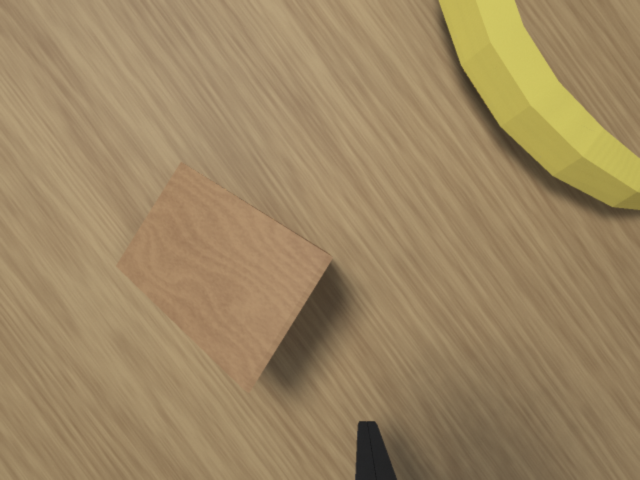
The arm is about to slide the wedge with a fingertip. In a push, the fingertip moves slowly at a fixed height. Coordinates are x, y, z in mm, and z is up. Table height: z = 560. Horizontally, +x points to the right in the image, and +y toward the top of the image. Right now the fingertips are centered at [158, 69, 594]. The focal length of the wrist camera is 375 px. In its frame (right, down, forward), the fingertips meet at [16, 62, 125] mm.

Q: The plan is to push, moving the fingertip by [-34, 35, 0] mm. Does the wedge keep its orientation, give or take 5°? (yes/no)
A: yes

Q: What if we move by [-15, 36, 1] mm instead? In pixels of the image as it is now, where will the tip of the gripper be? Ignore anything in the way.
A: [321, 318]
